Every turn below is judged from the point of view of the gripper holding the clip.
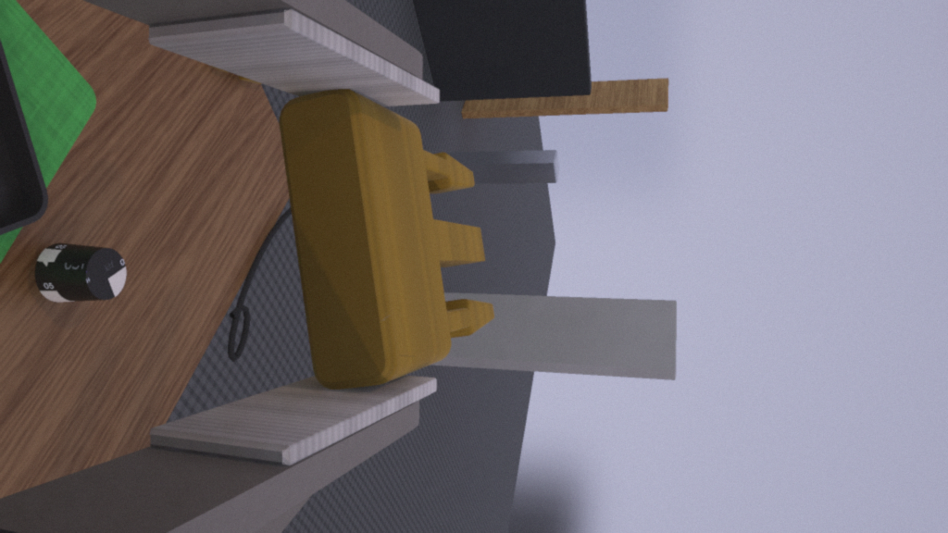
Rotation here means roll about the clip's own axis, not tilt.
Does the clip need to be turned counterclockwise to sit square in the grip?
No
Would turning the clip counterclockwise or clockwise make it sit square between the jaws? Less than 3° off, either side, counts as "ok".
Clockwise
